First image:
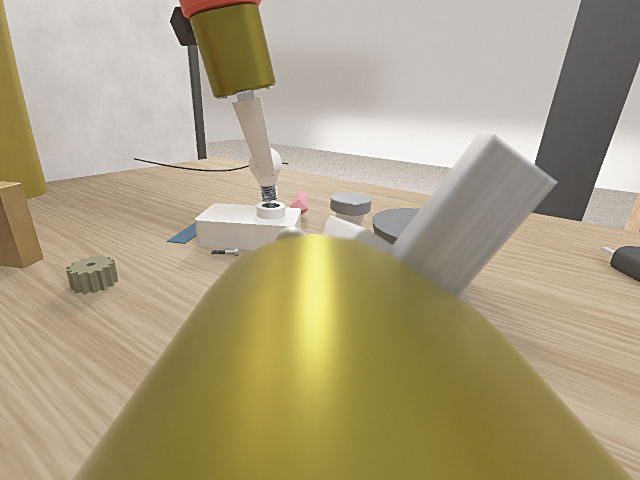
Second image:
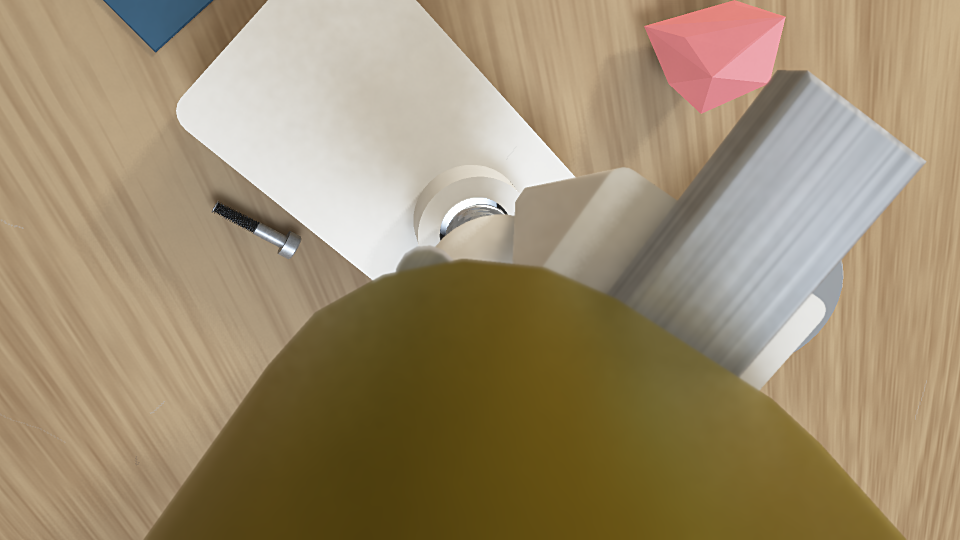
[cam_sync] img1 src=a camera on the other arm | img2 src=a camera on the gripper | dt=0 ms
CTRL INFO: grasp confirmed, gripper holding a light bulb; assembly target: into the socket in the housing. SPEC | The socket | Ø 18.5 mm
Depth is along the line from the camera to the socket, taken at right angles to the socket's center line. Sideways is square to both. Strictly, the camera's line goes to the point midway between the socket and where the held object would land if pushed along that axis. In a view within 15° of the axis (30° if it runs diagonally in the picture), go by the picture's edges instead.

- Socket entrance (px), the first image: (270, 205)
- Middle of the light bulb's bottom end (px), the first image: (269, 200)
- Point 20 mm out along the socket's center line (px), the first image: (270, 185)
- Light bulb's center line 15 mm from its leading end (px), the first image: (268, 185)
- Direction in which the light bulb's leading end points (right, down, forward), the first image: [0.06, 0.91, 0.40]
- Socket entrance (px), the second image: (476, 232)
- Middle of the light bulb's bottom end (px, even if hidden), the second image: (479, 236)
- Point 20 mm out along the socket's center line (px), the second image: (493, 266)
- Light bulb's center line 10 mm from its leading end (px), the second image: (484, 250)
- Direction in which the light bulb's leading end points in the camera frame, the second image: [-0.11, -0.37, 0.92]
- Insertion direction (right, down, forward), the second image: [-0.20, -0.42, 0.88]
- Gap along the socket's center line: 5.2 mm
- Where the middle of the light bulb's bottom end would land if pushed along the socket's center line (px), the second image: (475, 228)
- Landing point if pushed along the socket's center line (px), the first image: (269, 205)
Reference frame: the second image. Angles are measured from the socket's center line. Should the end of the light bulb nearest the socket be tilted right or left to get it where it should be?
left
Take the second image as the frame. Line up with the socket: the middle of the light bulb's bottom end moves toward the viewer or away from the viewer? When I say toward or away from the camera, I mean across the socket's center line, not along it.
Away
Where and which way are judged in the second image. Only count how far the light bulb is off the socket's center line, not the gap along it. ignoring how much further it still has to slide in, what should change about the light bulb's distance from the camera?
make it farther
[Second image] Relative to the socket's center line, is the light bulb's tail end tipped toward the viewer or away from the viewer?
Toward
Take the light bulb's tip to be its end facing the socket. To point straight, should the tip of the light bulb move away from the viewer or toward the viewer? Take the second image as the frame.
toward
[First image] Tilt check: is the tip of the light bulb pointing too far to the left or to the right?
right
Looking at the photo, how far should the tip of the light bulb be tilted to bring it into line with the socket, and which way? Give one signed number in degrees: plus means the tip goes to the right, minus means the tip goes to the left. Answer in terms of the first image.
-6°
